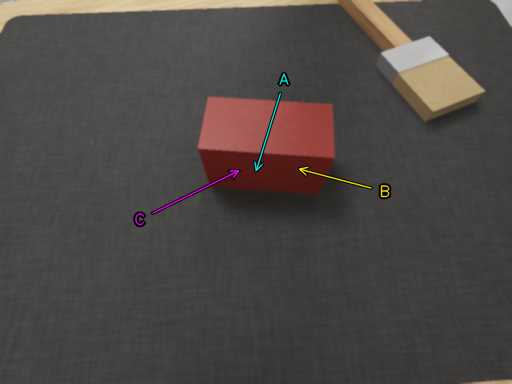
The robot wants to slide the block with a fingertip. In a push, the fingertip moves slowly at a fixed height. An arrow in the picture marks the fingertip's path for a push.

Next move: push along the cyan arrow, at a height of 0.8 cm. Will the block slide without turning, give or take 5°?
No
